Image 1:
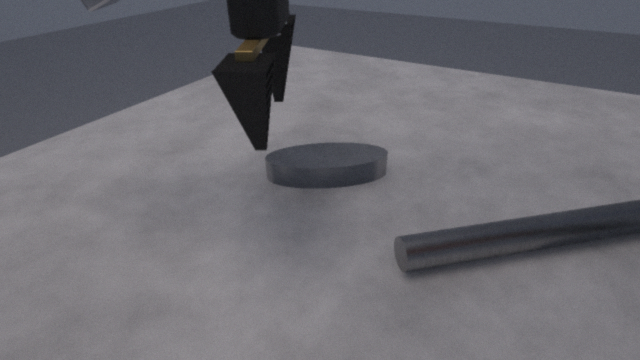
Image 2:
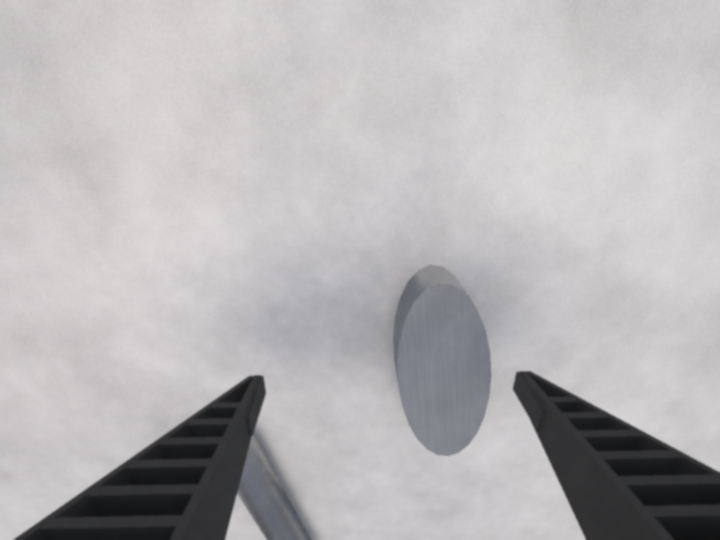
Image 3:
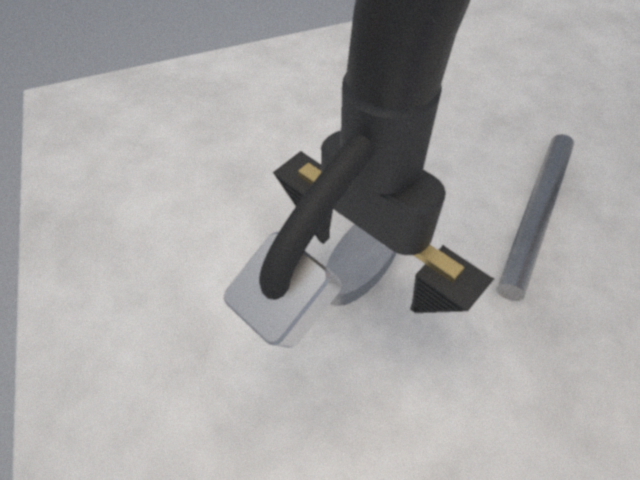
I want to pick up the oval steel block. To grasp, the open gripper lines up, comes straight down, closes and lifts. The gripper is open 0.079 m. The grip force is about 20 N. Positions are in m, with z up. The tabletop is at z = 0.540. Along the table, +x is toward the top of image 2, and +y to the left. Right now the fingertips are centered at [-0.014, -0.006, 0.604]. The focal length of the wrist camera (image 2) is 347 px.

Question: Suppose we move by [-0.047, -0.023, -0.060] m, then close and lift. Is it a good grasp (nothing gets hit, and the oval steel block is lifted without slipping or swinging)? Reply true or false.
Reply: true

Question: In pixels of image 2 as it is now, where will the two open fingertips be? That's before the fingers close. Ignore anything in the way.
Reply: [344, 372] and [492, 370]

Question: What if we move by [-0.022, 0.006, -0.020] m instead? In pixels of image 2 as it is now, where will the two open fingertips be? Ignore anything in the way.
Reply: [269, 390] and [468, 387]

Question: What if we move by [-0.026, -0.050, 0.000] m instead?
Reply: [418, 441] and [642, 437]

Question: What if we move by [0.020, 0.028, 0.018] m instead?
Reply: [122, 373] and [446, 368]

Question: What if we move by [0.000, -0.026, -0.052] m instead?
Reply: [349, 302] and [522, 300]

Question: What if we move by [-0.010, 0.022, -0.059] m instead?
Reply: [250, 312] and [414, 310]

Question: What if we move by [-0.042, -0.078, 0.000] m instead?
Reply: [490, 470] and [702, 466]

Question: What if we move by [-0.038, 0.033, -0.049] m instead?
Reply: [230, 374] and [391, 371]

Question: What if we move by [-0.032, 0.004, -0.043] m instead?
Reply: [285, 371] and [454, 369]
